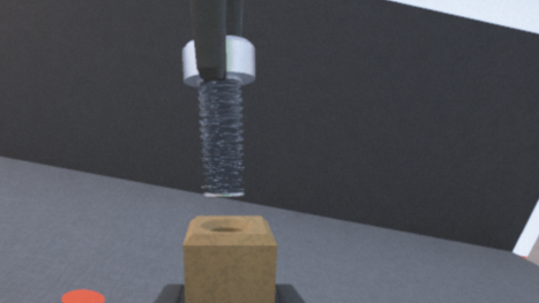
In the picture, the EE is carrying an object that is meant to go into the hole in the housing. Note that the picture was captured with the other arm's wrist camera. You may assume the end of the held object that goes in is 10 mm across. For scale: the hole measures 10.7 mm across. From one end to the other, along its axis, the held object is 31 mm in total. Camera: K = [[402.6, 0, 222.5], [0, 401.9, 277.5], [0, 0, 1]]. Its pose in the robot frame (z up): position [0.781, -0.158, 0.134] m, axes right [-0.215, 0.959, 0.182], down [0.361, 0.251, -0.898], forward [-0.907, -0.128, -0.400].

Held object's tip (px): [223, 196]
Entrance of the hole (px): [226, 225]
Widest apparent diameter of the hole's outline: 38 px
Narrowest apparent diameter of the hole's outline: 10 px
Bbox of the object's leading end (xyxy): [203, 194, 244, 197]
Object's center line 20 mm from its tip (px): [220, 103]
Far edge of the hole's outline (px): [226, 220]
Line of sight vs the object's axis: 87 degrees
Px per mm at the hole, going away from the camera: 0.9
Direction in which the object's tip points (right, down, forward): [0.04, 0.97, 0.25]
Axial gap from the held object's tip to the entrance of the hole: 10.9 mm
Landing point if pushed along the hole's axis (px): [223, 241]
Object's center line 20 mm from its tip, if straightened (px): [223, 102]

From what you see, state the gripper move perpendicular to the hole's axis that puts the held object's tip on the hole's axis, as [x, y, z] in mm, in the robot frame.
[-15.5, -2.5, -0.5]

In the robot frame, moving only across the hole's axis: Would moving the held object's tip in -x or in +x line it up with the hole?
-x

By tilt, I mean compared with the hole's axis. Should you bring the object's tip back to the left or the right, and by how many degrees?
The left, 2°

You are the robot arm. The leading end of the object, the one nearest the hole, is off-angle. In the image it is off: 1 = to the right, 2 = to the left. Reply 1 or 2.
1

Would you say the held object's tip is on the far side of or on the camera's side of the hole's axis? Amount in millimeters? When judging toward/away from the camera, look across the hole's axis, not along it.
Camera's side, 15.7 mm

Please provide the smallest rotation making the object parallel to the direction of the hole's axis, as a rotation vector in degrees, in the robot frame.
[-4, 7, 1]

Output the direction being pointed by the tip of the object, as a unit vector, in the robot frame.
[0.12, 0.25, -0.96]

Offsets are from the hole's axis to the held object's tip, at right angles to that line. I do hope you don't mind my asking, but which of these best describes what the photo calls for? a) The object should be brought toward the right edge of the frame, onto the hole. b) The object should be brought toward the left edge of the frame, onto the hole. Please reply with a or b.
a

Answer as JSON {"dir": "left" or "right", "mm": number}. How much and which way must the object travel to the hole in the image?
{"dir": "right", "mm": 0.8}

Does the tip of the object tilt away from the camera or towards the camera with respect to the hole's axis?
Towards
